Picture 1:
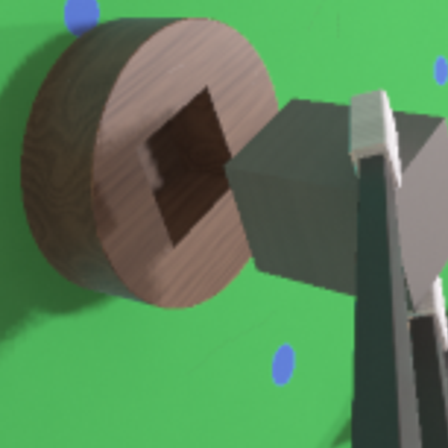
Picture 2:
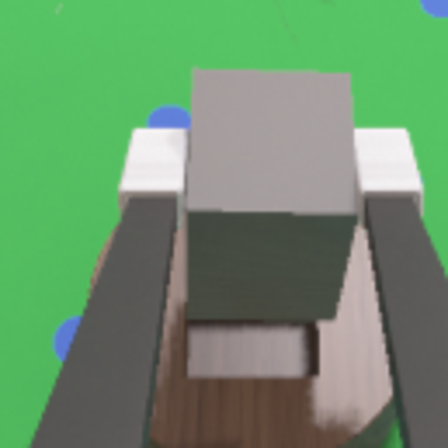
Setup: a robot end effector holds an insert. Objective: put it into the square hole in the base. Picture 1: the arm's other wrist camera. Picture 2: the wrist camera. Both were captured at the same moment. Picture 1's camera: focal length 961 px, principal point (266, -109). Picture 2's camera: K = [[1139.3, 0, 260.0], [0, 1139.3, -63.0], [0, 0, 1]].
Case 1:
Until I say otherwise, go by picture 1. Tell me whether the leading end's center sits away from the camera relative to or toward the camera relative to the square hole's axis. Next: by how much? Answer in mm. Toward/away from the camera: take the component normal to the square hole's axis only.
1.3 mm away
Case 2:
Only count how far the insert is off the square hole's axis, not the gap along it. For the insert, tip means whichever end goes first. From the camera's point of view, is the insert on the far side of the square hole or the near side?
The far side
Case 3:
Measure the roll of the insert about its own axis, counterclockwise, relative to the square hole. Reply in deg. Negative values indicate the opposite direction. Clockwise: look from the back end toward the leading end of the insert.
0.0
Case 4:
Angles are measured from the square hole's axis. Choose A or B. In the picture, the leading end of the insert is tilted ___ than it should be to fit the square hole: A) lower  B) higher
B
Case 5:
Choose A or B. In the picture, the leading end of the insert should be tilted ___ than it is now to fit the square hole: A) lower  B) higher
A
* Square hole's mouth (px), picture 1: (190, 164)
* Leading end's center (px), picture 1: (274, 181)
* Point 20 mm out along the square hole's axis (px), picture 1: (259, 173)
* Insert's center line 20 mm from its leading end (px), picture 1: (354, 197)
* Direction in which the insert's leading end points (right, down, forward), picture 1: [-0.79, 0.03, 0.61]
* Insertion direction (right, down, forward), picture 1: [-0.79, 0.08, 0.61]
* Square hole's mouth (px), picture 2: (251, 310)
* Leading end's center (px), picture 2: (260, 251)
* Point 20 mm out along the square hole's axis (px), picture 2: (250, 261)
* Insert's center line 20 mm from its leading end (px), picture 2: (266, 194)
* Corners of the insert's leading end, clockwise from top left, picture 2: (192, 186), (329, 189), (335, 321), (185, 318)
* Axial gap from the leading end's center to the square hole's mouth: 23.5 mm
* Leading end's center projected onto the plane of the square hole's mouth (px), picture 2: (260, 310)
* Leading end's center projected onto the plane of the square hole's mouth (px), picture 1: (193, 171)
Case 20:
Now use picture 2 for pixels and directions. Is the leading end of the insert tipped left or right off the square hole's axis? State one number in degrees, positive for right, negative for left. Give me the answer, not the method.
-2.8
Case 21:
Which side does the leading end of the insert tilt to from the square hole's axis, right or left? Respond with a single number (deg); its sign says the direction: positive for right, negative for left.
-2.8
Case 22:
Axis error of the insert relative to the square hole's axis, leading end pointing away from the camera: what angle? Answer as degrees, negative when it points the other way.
0.8
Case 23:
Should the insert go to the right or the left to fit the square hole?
It should go to the left.
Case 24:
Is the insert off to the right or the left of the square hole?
It's off to the right.
